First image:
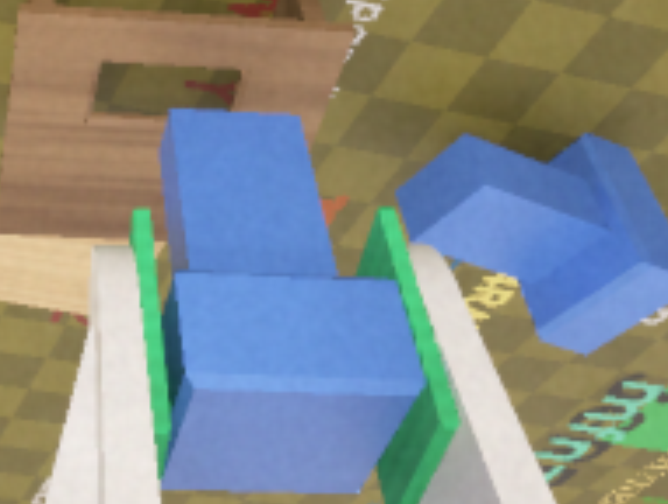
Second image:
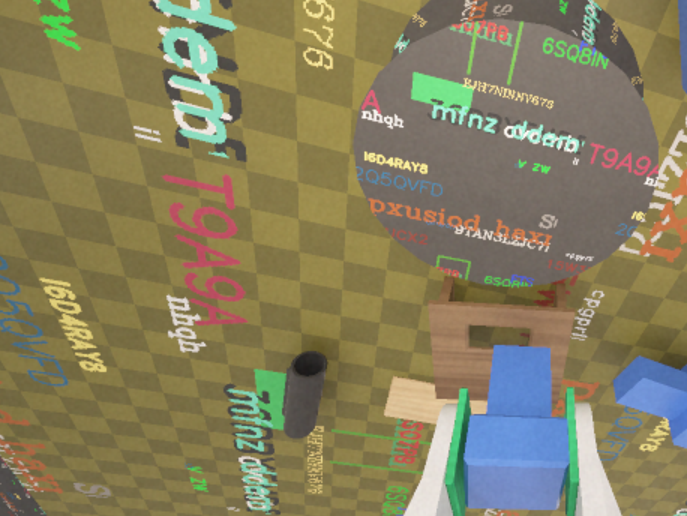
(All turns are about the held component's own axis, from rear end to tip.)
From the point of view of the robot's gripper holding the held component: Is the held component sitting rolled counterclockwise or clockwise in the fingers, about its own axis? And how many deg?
clockwise, 5°
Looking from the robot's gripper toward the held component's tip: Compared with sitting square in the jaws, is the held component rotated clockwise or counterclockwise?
clockwise
